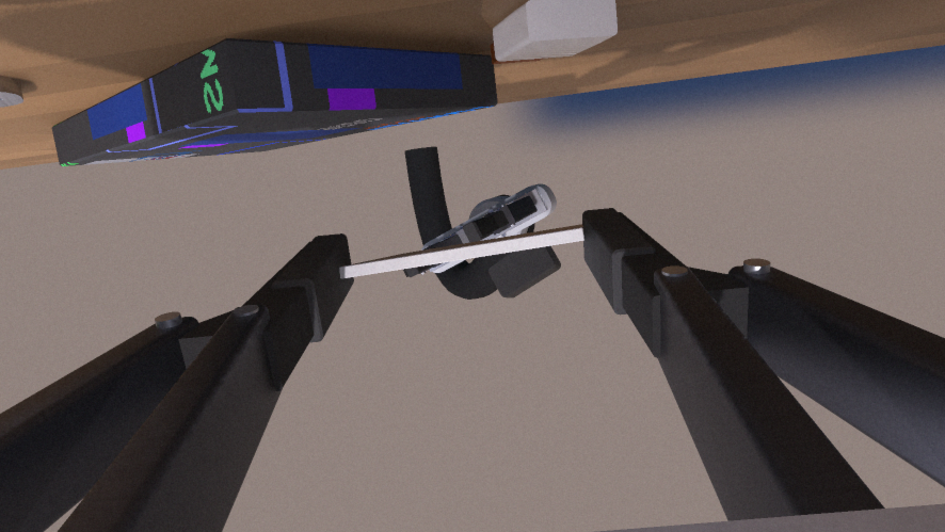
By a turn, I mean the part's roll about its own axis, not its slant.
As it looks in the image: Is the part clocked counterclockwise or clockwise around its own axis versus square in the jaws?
Counterclockwise
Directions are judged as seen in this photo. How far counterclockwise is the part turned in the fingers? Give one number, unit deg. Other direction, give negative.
4
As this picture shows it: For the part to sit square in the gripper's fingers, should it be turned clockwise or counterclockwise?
Clockwise
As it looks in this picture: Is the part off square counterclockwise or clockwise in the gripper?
Counterclockwise
